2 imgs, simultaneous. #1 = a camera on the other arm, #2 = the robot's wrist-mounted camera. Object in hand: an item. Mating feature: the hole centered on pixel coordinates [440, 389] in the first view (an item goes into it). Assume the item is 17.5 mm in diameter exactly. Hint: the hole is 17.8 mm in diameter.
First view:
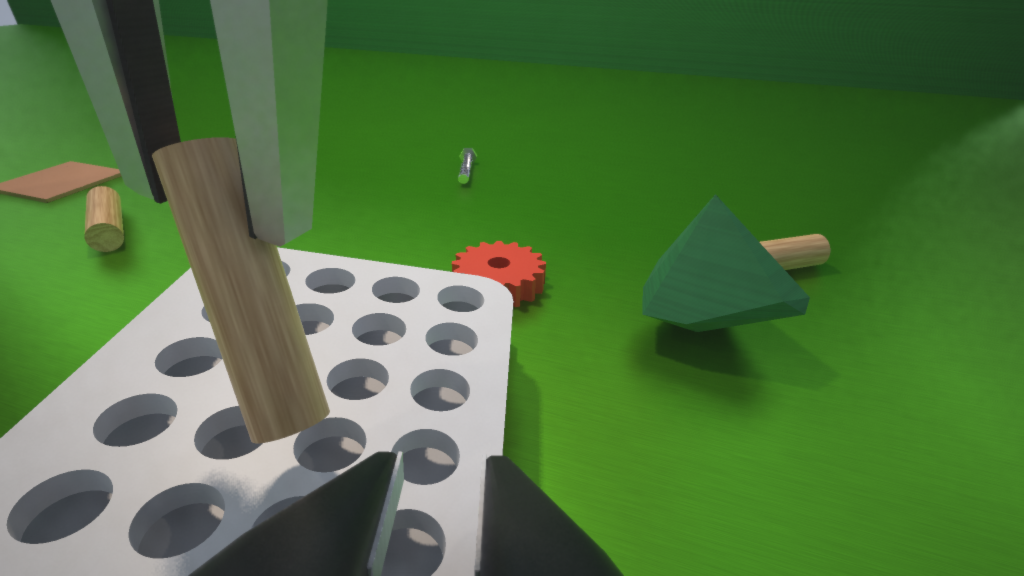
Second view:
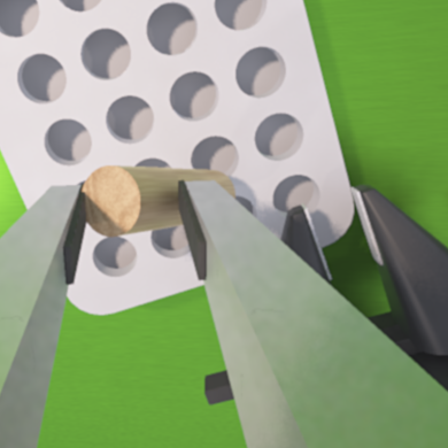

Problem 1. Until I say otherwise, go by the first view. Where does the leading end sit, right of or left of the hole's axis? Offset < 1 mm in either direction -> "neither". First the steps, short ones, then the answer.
Leading end at (291, 424), hole at (440, 389)
Gap along the axis ≈ 14.4 mm
Pushed straight in, it lands at (296, 465)
Its miss has a component of 142.7 px left
Scale that way ≈ 3.8 px/mm
Offset = 142.7 / 3.8 = 37.6 mm
Answer: left
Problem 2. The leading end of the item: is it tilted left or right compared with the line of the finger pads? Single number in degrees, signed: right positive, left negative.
31
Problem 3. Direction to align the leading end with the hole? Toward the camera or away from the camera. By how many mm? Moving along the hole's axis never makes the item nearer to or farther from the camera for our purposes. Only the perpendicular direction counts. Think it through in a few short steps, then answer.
The first view: leading end at (291, 424), hole at (440, 389)
The second view: leading end at (211, 194), hole at (260, 72)
Let g be the gap along the axis, d the offset away from the first view's camera, and s the offset to the right in the first view
s ≈ -37.5 mm
In the first view it looks -10.2 mm out along the axis: 0.72 g + 0.69 d + 0.11 s = -10.2
In the second view it looks -0.8 mm out along the axis: 0.23 g - 0.77 d + 0.59 s = -0.8
Solving: g = 14.1 mm, d = -23.5 mm
Answer: 23.5 mm away
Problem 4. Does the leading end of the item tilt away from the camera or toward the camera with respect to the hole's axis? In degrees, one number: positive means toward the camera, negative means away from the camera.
30
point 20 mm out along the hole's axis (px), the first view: (445, 336)
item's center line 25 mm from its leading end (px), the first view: (256, 321)
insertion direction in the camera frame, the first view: [-0.14, 0.83, 0.54]
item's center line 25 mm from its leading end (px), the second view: (180, 196)
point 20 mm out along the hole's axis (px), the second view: (274, 77)
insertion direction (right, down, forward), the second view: [0.02, -0.30, 0.96]
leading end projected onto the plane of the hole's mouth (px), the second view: (206, 183)
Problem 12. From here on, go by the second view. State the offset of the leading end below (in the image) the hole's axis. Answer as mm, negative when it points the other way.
40.9
